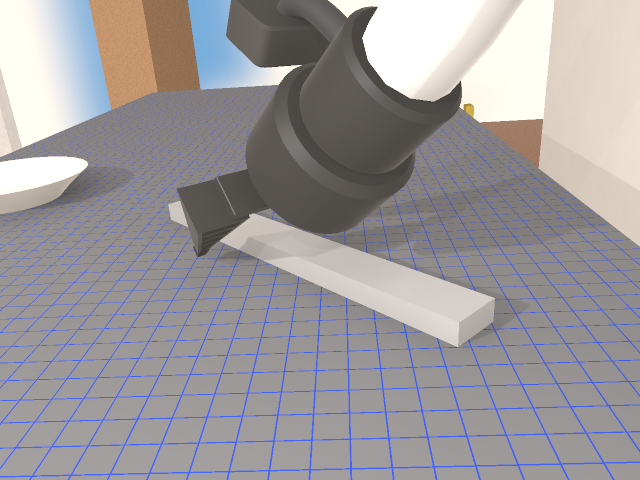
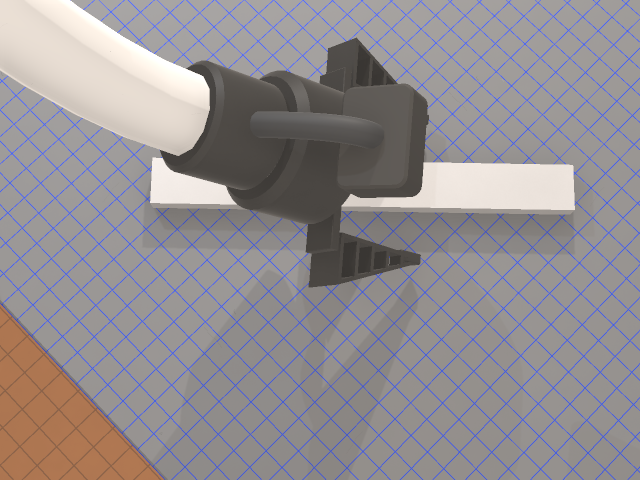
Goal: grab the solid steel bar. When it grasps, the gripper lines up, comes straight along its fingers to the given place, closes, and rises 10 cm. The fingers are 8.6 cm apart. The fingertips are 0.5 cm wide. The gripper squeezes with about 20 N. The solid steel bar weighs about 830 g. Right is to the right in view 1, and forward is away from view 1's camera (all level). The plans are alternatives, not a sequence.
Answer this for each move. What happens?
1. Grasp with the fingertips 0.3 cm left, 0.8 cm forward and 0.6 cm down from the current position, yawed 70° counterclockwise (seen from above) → A finger hits the solid steel bar on the way in.
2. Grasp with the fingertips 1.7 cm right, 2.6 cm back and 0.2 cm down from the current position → It's held firmly, and lifts cleanly.
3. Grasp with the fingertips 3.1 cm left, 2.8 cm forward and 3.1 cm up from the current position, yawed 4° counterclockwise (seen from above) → The fingers miss it, and close on air.
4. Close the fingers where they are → It swings in the fingers, since they grip too far from its center of mass.
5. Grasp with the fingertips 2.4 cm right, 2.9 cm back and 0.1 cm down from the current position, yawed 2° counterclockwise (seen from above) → It's held firmly, and lifts cleanly.
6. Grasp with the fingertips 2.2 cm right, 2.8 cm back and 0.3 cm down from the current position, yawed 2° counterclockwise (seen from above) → It's held firmly, and lifts cleanly.
